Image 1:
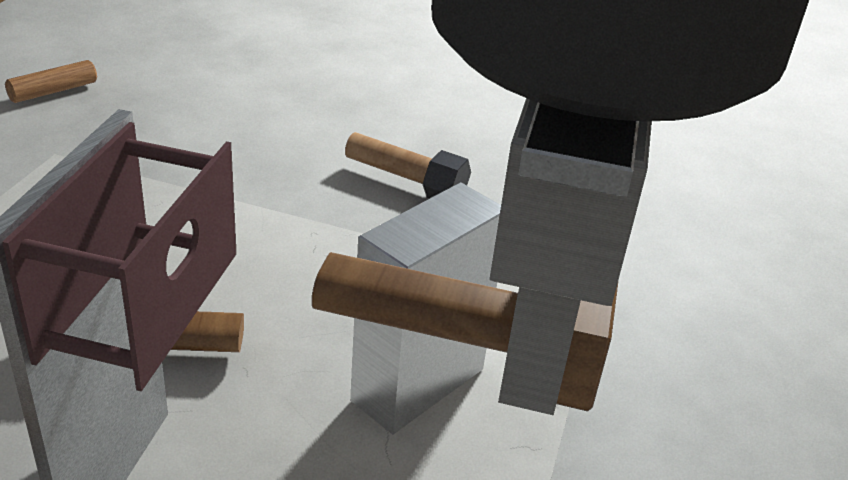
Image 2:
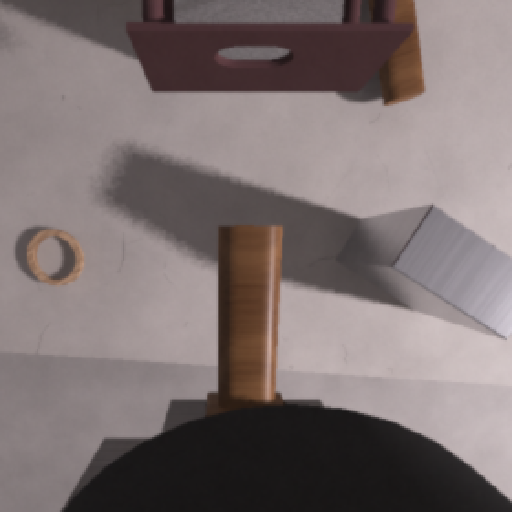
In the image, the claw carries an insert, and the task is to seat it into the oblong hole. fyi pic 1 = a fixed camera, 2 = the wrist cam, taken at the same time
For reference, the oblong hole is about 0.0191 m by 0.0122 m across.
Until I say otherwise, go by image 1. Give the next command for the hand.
It's lined up and straight, so guide it straight in.
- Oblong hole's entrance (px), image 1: (183, 249)
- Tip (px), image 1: (322, 280)
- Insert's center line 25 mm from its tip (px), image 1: (409, 299)
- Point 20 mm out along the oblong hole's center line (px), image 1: (249, 263)
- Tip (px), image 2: (250, 226)
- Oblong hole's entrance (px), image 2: (253, 57)
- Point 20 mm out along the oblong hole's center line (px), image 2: (251, 143)
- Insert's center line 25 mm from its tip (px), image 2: (248, 313)
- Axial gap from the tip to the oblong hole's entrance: 41.5 mm
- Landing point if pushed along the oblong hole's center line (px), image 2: (253, 57)
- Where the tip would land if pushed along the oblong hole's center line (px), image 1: (183, 249)
